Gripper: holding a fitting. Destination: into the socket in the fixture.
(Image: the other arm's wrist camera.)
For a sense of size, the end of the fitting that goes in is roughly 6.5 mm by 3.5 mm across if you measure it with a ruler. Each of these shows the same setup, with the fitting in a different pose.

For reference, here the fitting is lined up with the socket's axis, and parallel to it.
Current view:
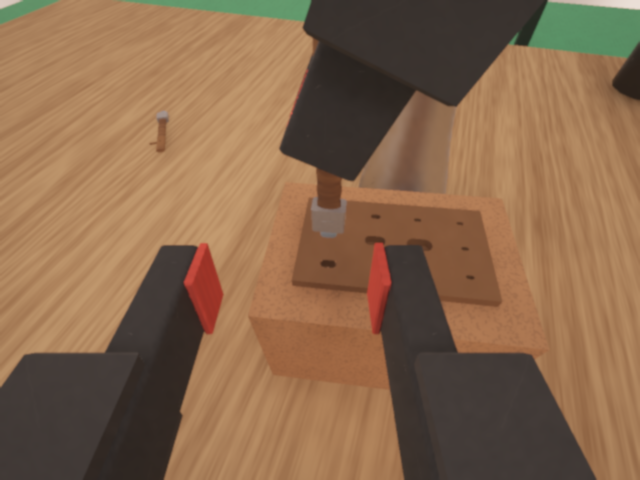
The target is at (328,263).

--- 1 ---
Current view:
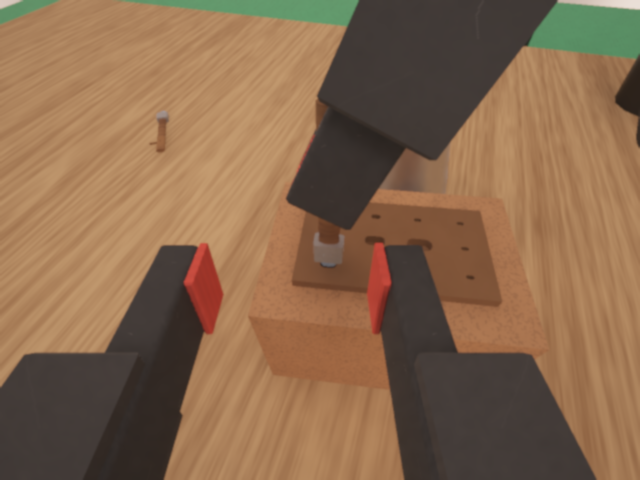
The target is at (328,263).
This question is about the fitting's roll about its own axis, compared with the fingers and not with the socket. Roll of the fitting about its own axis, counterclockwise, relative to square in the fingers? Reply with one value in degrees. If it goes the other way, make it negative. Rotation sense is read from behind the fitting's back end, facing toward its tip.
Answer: 0
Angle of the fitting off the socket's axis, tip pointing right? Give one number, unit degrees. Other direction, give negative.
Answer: 0
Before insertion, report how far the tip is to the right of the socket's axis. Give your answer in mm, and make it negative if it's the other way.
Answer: 0.1
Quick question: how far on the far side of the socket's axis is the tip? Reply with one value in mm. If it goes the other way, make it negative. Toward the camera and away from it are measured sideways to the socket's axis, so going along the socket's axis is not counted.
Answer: 0.1
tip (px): (328,263)

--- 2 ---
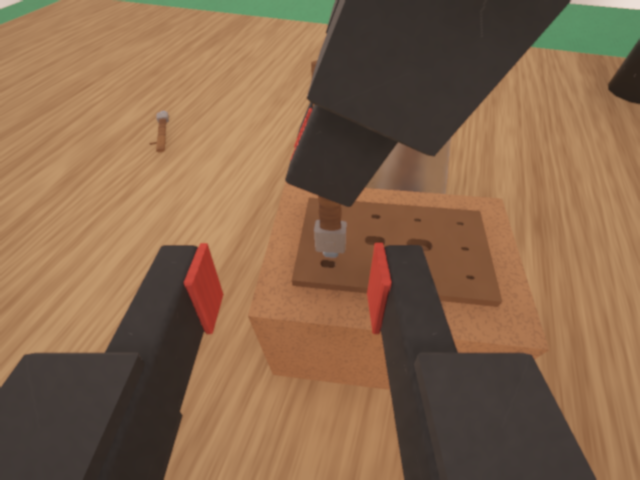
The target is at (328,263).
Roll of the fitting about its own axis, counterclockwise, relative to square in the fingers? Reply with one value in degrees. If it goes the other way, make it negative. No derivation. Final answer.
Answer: 1
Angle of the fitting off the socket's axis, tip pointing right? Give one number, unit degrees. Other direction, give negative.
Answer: 1
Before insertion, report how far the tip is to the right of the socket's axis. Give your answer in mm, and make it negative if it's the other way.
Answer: 1.1
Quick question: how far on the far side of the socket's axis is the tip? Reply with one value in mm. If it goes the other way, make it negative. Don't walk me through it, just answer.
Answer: -0.8
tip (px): (330,254)

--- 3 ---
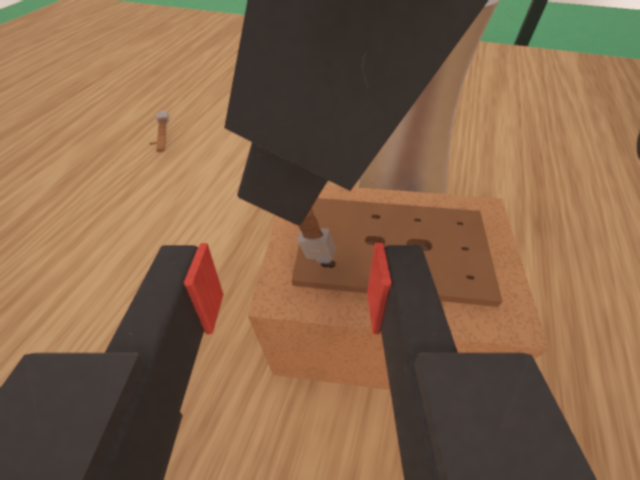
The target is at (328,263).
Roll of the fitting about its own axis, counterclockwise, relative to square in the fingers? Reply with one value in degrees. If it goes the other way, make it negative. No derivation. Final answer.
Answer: 0
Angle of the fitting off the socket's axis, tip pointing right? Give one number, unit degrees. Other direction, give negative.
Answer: 16
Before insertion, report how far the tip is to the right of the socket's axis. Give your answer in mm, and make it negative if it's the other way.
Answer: -1.6
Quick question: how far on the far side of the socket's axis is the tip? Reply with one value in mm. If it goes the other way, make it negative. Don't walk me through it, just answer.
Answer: -1.5
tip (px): (324,260)

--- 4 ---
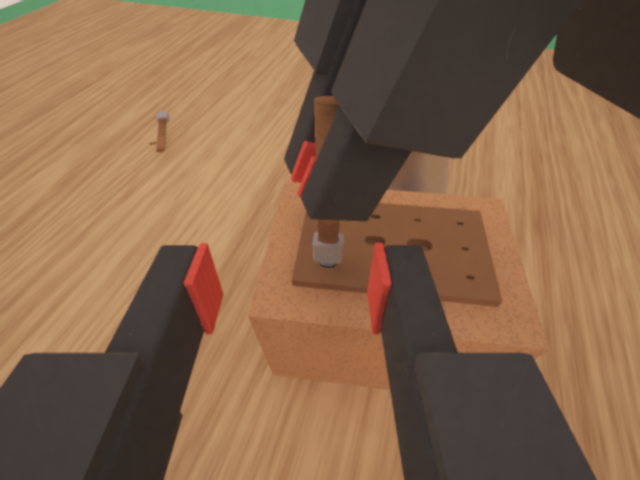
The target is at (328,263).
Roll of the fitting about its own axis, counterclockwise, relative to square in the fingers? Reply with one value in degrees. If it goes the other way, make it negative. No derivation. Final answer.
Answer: -26
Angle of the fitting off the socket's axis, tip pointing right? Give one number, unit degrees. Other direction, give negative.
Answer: 0
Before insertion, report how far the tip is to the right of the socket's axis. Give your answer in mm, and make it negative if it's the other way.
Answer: -0.2
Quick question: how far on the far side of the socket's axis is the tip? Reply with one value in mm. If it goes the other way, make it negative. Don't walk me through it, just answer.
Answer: 0.1
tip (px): (327,262)

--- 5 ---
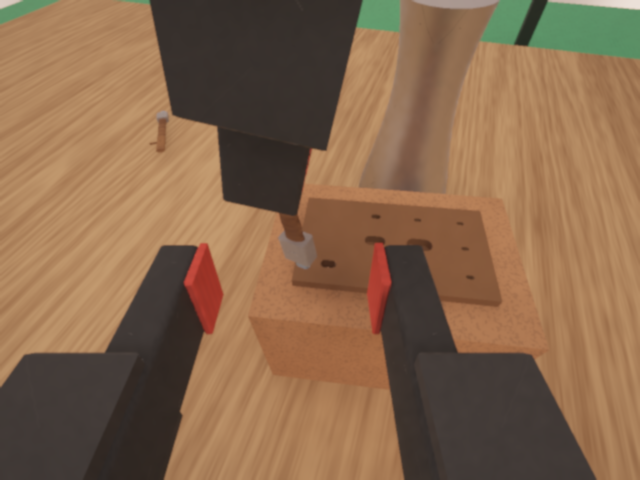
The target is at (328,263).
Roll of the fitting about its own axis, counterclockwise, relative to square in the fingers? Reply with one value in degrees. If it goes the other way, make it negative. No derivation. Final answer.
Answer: -24
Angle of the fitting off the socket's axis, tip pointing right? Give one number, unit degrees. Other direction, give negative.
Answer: 8
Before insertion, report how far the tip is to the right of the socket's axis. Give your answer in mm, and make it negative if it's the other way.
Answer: -10.5
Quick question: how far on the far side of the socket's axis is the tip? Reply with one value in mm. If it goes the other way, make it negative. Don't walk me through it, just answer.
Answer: -6.3
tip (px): (303,264)

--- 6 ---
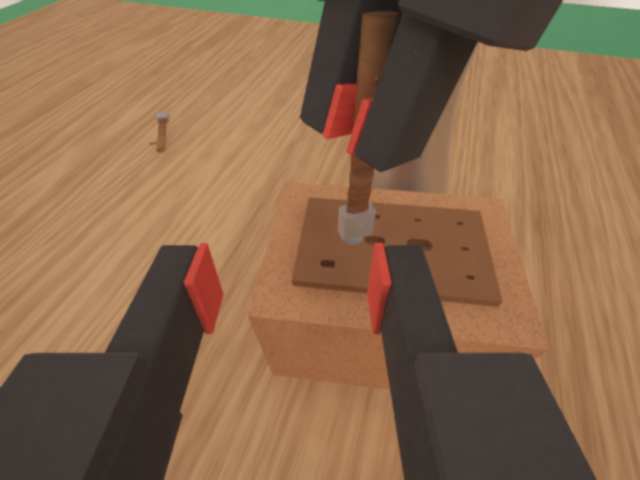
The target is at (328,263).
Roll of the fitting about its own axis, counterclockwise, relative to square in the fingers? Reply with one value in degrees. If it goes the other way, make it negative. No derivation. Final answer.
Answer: -28
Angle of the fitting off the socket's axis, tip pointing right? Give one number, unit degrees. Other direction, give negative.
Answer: -1
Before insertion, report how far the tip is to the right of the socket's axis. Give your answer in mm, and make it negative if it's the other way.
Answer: 10.1
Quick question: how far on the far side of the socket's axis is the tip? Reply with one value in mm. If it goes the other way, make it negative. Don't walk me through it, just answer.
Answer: -1.1
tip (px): (353,241)

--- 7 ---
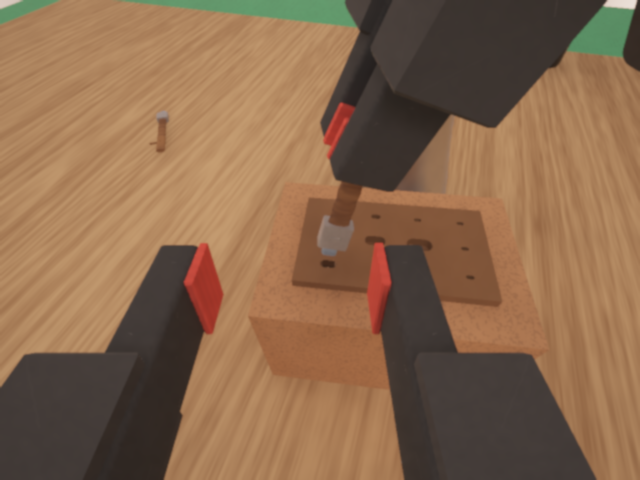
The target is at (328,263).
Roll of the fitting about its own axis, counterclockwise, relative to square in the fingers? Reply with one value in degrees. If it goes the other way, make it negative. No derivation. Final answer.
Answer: -8
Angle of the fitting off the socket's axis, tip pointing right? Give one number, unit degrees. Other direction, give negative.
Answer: -14
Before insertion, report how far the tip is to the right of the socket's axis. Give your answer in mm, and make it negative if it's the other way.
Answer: 0.1
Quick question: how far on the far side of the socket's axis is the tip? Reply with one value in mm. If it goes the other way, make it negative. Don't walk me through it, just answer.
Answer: -0.1
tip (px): (328,252)
